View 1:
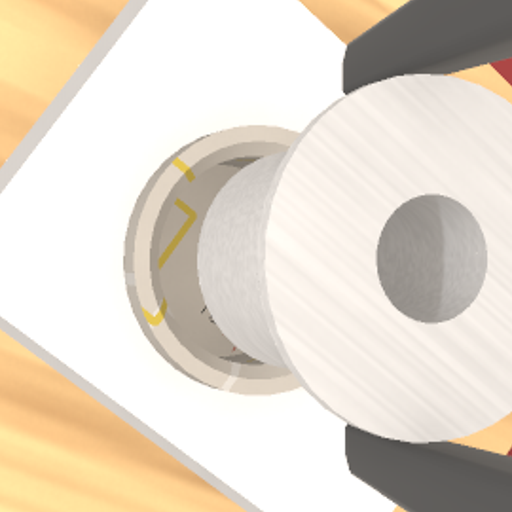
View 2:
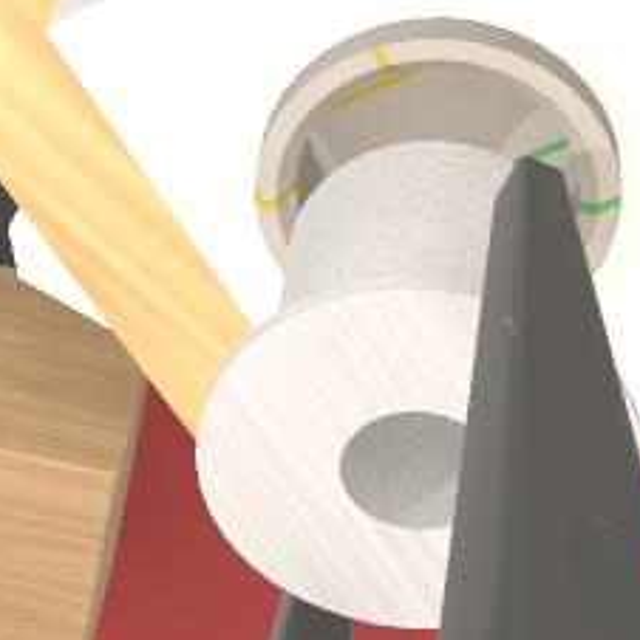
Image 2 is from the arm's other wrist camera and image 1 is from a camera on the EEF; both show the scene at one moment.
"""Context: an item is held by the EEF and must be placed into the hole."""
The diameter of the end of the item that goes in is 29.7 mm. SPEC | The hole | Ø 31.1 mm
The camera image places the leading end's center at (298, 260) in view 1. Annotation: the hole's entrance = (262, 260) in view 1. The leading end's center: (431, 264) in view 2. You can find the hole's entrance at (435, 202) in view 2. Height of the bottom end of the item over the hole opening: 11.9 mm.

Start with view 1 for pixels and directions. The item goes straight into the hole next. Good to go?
Yes. It's lined up and straight, so push it straight in.
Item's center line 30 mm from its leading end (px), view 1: (418, 258)
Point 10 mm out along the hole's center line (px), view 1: (292, 260)
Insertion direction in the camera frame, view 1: [-0.34, -0.02, 0.94]
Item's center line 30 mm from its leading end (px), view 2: (419, 451)
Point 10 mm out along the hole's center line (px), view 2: (432, 254)
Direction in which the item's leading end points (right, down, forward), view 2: [0.11, -0.61, 0.79]
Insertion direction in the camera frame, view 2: [0.11, -0.61, 0.79]
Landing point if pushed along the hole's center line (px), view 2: (435, 202)
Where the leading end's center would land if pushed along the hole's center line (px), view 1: (262, 260)
